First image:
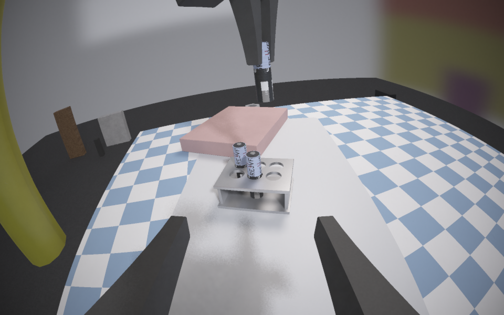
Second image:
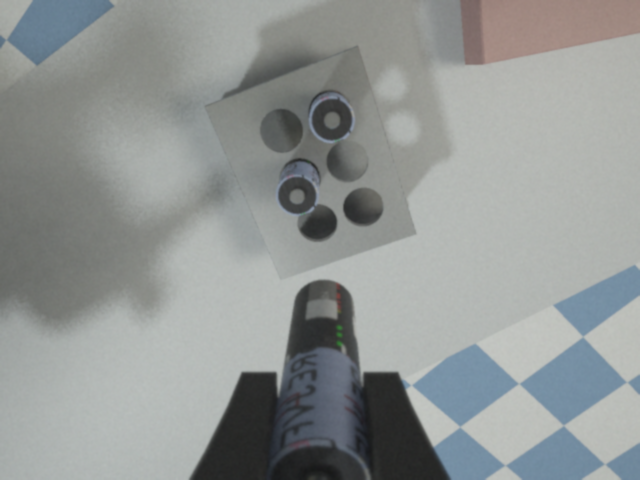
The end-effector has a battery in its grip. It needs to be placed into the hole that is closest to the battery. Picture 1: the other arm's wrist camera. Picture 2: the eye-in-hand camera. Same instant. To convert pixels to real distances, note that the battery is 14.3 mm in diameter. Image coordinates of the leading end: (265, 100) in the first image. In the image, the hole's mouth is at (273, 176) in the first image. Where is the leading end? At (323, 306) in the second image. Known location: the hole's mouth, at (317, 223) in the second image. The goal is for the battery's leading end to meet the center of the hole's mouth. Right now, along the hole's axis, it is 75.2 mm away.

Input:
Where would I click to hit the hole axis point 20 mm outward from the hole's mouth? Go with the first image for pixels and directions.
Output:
(272, 158)
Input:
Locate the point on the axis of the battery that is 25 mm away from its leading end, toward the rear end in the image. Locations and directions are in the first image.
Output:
(262, 71)
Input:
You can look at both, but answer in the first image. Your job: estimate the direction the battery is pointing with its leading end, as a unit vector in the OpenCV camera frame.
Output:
[0.12, 0.86, 0.50]
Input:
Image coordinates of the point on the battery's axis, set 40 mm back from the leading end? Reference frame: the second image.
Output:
(319, 429)
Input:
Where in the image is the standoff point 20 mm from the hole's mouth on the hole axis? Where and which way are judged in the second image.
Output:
(317, 241)
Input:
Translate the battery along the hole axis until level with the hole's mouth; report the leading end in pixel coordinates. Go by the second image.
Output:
(322, 211)
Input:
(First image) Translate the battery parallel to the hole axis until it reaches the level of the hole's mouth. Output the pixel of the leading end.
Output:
(270, 173)
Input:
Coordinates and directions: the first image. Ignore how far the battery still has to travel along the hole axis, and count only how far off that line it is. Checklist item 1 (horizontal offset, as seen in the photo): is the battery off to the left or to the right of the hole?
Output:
Left
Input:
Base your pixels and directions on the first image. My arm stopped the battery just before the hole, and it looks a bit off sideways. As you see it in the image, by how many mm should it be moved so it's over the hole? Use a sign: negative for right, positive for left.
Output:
-3.2 mm
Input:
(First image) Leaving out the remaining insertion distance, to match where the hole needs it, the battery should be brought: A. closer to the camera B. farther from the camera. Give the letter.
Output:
A
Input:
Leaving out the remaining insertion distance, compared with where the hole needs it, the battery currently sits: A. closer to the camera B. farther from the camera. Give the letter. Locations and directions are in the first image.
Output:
B
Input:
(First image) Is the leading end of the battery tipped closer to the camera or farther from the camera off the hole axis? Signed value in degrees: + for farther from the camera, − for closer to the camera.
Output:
1
